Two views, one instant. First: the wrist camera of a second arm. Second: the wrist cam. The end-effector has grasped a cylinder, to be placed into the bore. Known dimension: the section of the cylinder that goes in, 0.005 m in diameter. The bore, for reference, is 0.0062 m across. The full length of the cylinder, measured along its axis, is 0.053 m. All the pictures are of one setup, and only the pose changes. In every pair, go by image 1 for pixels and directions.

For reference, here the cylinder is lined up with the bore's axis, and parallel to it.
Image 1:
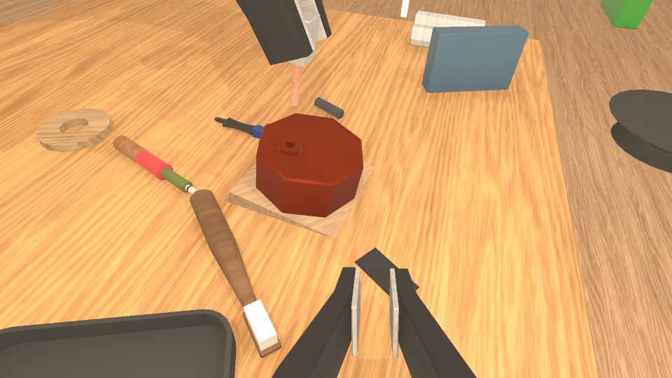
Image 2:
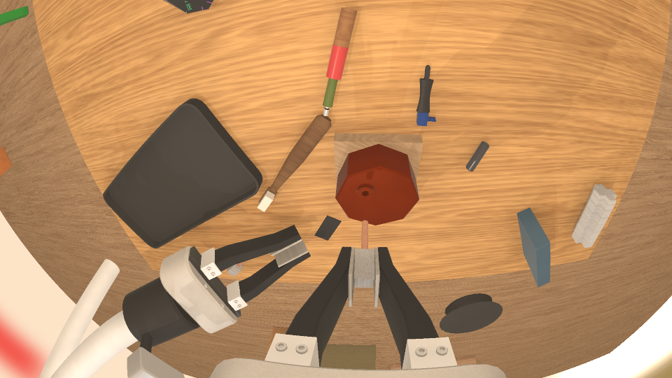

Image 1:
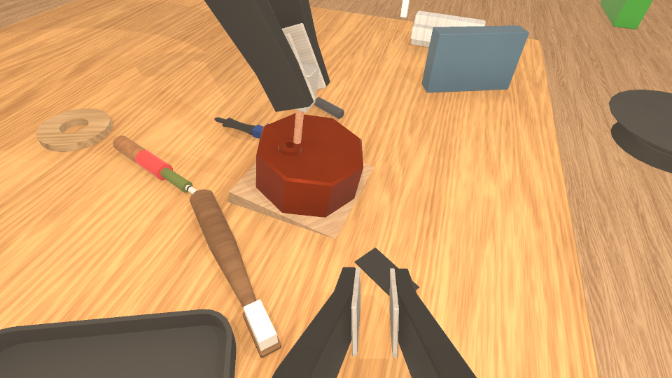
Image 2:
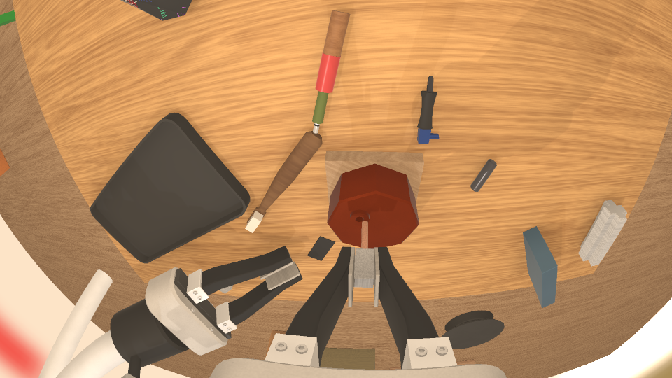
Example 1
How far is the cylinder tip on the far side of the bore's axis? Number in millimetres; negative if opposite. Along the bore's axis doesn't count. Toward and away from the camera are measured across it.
3
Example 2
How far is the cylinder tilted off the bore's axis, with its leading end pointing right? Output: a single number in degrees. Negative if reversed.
1
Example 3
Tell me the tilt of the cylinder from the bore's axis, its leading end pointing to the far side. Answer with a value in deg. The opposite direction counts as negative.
0
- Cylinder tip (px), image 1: [297, 142]
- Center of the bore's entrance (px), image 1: [290, 144]
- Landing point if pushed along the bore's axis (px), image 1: [297, 142]

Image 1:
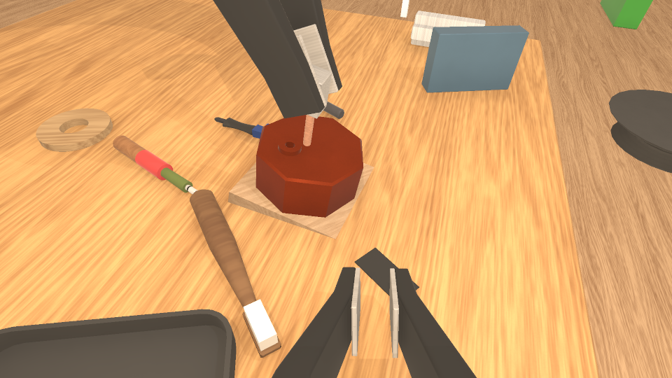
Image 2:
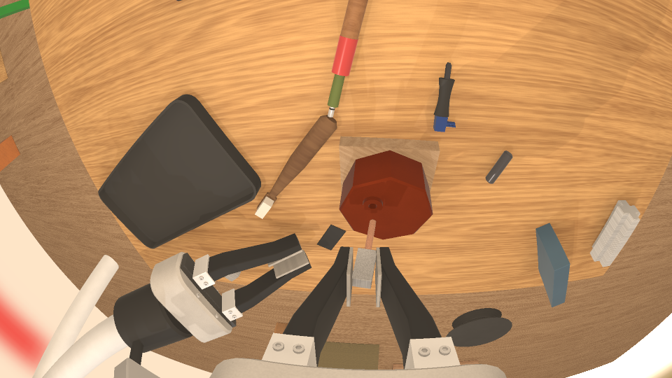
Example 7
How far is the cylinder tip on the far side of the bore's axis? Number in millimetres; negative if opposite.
-3
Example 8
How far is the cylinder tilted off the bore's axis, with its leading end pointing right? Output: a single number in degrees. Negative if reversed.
0
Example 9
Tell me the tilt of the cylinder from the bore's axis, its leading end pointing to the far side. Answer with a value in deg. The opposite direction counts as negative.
6
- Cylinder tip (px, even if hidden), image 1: [306, 143]
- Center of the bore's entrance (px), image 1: [290, 144]
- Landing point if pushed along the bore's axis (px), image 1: [306, 149]

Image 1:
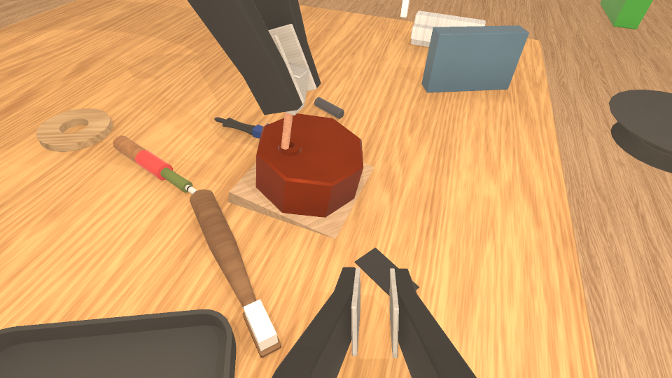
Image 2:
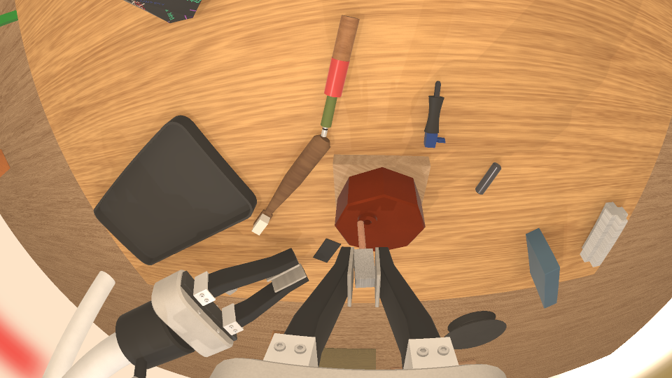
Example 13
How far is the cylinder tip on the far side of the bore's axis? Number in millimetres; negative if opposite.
-4
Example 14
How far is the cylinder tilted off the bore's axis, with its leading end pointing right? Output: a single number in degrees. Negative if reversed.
-1
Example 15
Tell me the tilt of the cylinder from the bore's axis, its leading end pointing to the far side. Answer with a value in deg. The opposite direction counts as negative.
-5
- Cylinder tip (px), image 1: [284, 147]
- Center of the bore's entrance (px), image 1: [290, 144]
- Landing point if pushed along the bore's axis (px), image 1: [284, 148]

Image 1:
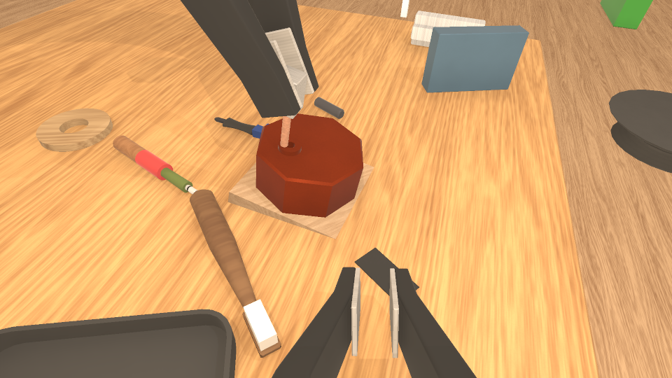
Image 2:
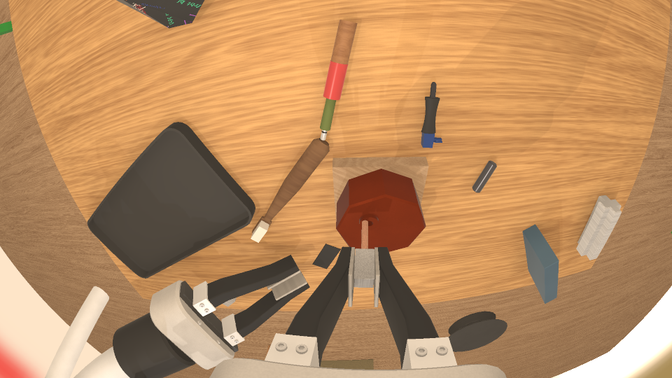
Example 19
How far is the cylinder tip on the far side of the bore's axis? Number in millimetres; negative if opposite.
-2
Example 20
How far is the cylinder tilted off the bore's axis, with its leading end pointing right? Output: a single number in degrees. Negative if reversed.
-1
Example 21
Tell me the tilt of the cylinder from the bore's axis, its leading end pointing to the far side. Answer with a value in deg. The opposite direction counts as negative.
4
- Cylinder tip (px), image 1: [284, 145]
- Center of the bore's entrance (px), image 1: [290, 144]
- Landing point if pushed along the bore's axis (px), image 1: [284, 145]
